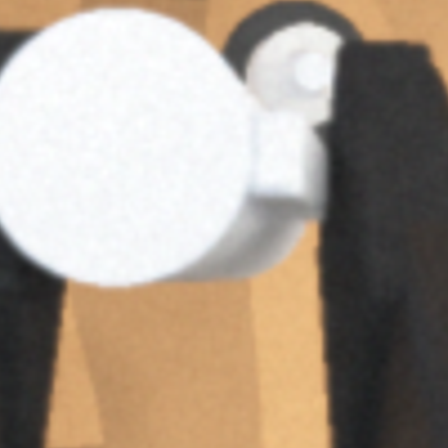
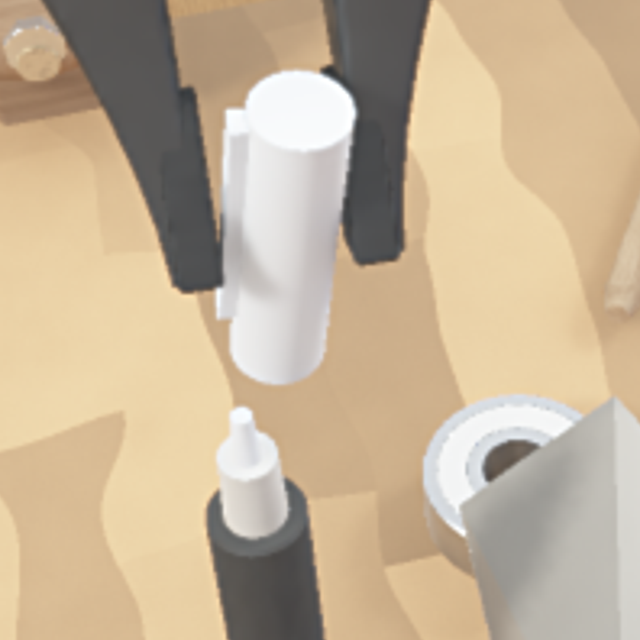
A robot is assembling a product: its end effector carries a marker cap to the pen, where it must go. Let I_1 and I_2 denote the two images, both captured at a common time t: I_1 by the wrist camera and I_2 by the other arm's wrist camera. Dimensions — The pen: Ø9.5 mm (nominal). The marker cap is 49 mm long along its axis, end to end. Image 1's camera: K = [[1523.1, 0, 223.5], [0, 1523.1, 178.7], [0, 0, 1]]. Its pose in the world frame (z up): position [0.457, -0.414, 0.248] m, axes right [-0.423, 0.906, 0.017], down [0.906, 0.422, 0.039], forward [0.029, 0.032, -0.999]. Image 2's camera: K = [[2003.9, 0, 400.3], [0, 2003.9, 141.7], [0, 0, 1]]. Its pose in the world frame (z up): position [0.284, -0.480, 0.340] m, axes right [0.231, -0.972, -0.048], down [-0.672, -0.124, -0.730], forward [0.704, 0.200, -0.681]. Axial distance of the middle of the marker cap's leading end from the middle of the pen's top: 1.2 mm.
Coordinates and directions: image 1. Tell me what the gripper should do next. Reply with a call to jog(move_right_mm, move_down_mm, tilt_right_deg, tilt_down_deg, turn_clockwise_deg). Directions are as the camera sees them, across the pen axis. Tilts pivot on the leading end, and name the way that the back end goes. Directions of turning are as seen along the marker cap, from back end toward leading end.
jog(6.9, -10.2, 8, 6, 0)
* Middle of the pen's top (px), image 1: (313, 71)
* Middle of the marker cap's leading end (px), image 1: (228, 197)
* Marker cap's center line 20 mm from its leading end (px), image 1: (195, 182)
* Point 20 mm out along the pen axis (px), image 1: (335, 62)
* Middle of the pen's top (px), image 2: (240, 415)
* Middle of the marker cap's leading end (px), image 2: (277, 347)
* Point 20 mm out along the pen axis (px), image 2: (225, 319)
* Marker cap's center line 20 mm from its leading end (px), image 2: (285, 258)
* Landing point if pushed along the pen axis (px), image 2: (278, 352)
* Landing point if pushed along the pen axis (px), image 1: (228, 196)

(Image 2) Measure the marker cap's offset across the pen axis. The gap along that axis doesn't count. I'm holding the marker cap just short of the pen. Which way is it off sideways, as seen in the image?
Right.

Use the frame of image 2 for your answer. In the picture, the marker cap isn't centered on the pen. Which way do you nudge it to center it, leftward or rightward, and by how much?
Leftward, 6.5 mm
